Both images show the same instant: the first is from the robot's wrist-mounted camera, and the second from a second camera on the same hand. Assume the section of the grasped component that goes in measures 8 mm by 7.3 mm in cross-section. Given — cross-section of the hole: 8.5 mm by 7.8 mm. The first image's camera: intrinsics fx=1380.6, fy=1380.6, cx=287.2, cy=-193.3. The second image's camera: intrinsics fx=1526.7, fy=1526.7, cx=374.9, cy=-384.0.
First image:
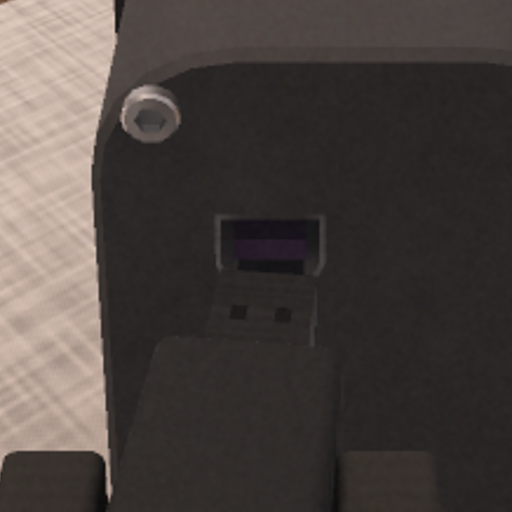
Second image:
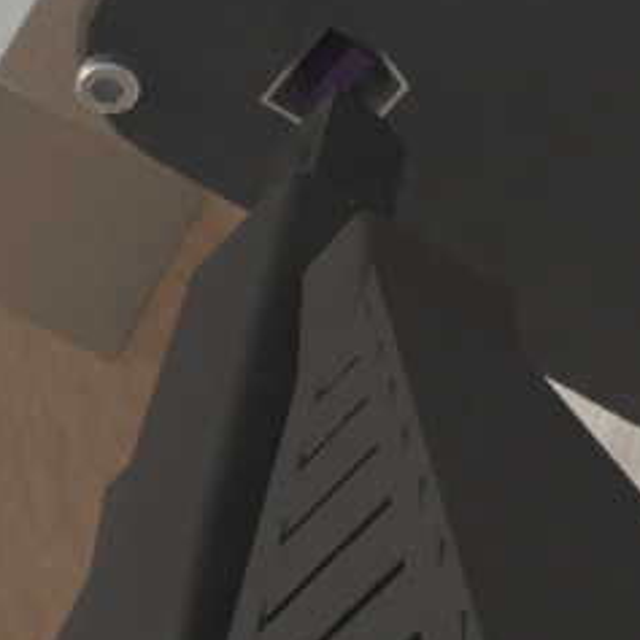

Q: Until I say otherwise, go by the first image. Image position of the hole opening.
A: (270, 255)
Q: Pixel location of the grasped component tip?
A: (269, 308)
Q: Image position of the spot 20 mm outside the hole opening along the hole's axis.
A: (266, 440)
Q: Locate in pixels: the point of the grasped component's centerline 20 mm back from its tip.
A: (235, 488)
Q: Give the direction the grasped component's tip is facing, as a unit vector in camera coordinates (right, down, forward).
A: [0.11, -0.27, 0.96]
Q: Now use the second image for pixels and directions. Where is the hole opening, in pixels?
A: (339, 87)
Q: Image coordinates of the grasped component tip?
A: (345, 141)
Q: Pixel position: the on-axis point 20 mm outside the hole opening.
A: (332, 288)
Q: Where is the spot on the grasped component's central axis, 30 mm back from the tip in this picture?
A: (259, 515)
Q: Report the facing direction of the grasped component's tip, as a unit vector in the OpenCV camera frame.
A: [0.15, -0.39, 0.91]
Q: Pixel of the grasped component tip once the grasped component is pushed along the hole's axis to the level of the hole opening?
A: (347, 91)
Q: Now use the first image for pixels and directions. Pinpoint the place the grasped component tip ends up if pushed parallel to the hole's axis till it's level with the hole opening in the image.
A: (270, 262)
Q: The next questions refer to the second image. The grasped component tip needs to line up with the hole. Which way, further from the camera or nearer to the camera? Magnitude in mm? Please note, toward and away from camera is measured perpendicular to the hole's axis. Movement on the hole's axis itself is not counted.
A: Nearer, 0.4 mm
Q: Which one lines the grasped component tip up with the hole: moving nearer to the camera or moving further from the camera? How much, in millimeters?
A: Nearer, 0.4 mm
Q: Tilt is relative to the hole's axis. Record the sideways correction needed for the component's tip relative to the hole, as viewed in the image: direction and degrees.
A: Left, 8°
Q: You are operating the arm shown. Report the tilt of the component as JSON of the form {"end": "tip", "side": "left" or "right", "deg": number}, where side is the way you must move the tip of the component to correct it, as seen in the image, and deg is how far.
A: {"end": "tip", "side": "left", "deg": 8}
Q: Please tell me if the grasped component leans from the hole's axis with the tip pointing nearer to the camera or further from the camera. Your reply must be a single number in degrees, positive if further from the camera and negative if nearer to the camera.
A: -2
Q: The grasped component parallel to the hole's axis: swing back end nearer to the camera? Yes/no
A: Yes
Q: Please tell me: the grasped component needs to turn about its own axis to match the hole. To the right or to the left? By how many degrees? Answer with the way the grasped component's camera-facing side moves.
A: 0°
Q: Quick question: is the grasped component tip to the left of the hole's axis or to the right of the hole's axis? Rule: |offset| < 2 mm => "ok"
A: ok
